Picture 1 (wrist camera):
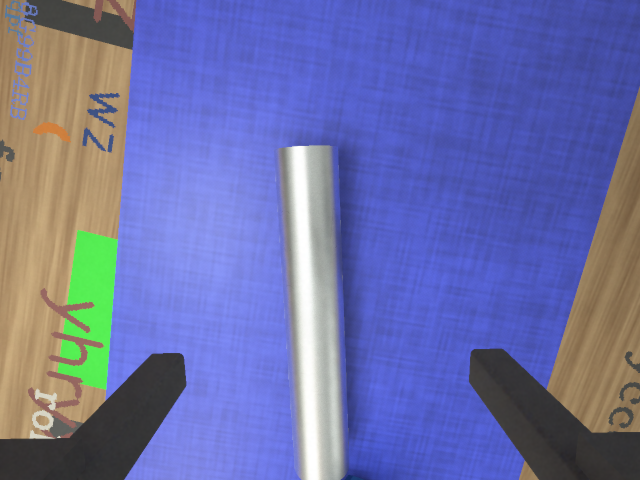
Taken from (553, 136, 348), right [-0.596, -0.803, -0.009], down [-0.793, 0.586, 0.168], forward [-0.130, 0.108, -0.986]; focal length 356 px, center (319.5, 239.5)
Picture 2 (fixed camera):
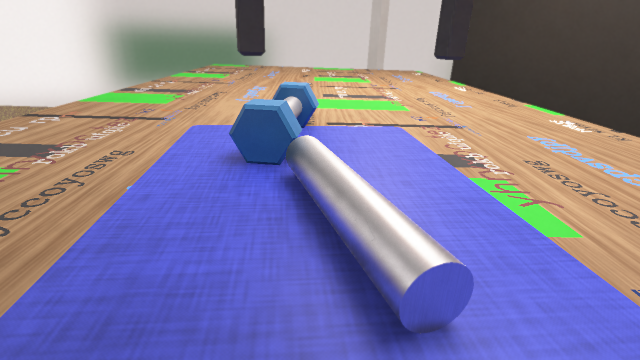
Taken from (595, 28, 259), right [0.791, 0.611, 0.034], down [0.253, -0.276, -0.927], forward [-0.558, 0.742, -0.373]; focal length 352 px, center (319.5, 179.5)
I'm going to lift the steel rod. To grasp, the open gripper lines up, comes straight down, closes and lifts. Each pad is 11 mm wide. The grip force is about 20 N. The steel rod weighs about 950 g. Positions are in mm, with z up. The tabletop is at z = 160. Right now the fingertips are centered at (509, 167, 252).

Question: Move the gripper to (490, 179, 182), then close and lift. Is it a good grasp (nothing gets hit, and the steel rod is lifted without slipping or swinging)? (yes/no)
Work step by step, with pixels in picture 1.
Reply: Open fingertips: (246, 336) and (410, 334)
Their height above the table: 22 mm
Way in: clear.
The fingers overlap it by 9 mm from their tips.
They meet a corner or a slope.
That's too steep for friction to hold.
Answer: no
